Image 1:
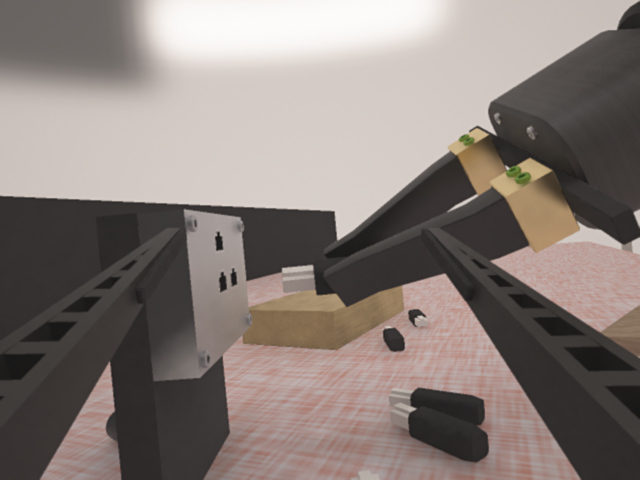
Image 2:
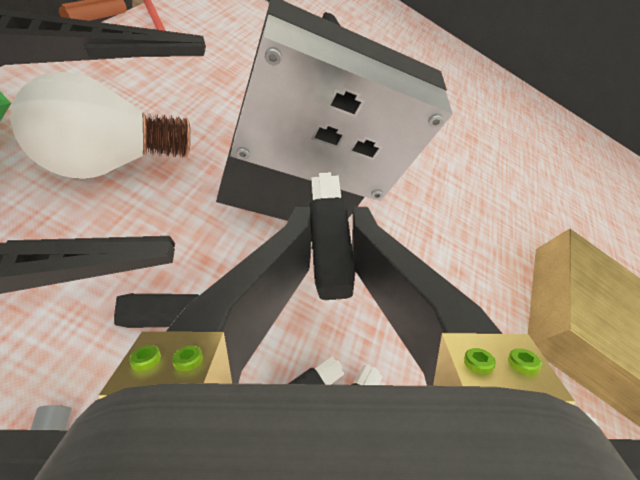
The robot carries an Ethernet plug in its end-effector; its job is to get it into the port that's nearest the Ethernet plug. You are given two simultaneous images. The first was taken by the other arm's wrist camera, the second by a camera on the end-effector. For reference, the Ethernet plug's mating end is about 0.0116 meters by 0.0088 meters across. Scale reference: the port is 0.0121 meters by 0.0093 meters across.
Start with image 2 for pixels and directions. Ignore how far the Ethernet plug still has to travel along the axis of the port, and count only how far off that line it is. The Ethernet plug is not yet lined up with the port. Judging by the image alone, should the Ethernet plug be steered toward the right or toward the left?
Toward the right
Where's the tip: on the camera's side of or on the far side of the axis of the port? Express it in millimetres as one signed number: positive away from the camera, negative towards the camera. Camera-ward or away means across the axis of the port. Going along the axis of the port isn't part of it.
+0.6
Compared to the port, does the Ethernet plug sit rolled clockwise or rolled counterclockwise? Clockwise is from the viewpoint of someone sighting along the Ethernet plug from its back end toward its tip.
counterclockwise
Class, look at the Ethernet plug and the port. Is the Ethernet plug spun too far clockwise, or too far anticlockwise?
anticlockwise
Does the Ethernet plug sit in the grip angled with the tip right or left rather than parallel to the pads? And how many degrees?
left, 5 deg
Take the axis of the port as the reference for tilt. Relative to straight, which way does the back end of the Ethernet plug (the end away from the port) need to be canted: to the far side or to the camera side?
Camera side
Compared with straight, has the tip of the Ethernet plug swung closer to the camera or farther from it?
closer
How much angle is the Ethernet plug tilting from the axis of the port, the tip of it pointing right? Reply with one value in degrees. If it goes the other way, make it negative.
-5
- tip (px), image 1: (283, 280)
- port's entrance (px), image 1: (223, 283)
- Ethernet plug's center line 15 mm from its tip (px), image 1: (314, 277)
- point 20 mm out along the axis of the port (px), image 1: (263, 280)
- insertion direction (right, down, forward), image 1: [-0.99, 0.09, 0.06]
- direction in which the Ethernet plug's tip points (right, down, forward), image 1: [-0.99, 0.10, -0.03]
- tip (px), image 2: (325, 181)
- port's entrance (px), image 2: (328, 136)
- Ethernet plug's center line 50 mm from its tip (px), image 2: (335, 282)
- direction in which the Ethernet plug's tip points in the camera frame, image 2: [-0.07, -0.83, 0.55]
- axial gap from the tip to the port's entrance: 29.4 mm
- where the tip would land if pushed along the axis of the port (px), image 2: (325, 137)
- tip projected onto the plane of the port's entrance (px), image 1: (222, 286)
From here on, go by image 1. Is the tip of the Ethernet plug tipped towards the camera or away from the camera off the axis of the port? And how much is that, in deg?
towards, 5 deg
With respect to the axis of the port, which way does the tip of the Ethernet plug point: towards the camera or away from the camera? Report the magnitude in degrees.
towards, 5 deg
